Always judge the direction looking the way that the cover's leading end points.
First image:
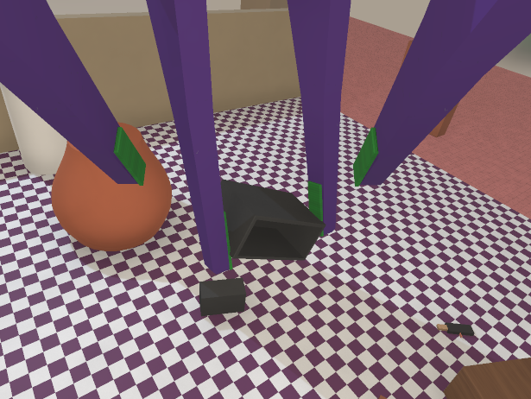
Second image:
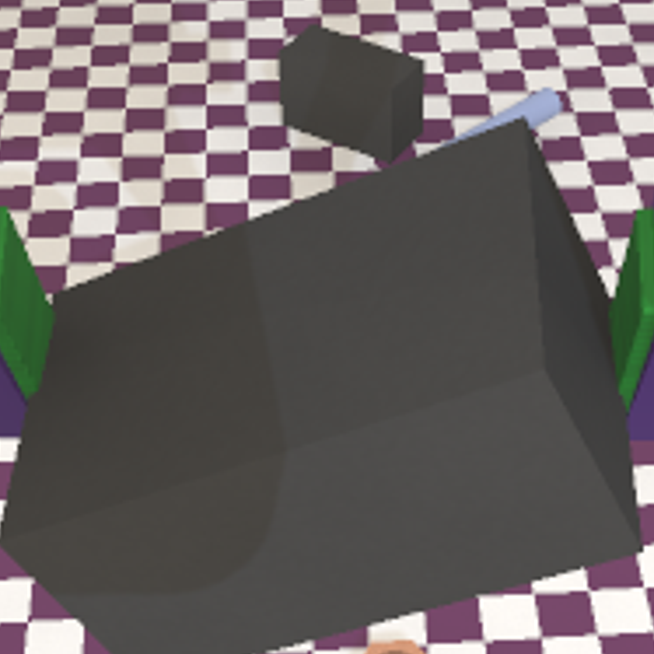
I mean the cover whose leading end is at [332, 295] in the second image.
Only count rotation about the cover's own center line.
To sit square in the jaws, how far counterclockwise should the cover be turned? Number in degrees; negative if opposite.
-25

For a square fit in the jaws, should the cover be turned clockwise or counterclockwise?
Clockwise

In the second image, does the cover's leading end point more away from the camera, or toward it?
Away
